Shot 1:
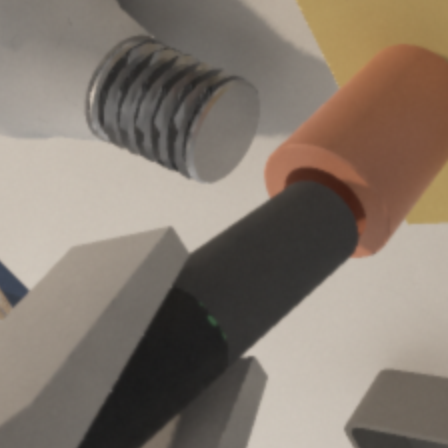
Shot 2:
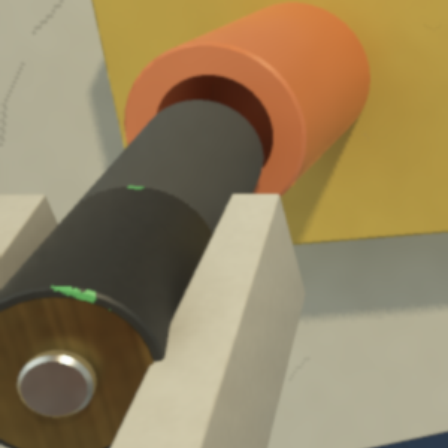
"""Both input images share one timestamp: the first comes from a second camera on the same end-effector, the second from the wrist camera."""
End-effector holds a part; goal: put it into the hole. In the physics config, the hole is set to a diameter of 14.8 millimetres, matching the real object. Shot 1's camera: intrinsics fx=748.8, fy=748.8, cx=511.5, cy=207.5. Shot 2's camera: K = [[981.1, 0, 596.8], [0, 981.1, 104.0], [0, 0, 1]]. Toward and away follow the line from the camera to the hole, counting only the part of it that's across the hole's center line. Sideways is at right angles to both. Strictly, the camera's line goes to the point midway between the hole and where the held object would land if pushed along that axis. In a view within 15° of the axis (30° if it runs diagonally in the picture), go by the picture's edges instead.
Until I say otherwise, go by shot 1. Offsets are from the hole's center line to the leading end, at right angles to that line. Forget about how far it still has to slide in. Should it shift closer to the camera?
No

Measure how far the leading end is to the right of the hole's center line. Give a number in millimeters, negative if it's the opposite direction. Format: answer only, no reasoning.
1.1

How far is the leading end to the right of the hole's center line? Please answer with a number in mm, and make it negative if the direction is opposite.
1.1

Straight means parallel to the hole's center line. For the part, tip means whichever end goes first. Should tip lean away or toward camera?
toward

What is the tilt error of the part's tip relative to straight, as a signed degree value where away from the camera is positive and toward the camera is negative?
+8.2°

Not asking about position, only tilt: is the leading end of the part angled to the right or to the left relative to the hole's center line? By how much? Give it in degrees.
right, 7.7°

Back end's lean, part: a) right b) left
b
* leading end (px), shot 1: (319, 221)
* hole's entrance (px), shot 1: (325, 205)
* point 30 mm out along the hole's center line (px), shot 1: (201, 344)
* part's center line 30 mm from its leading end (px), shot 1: (176, 335)
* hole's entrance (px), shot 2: (214, 132)
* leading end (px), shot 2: (201, 156)
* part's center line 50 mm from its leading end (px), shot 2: (60, 378)
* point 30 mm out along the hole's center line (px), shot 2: (88, 219)
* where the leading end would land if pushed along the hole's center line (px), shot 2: (215, 146)
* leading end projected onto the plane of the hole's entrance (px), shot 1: (334, 205)
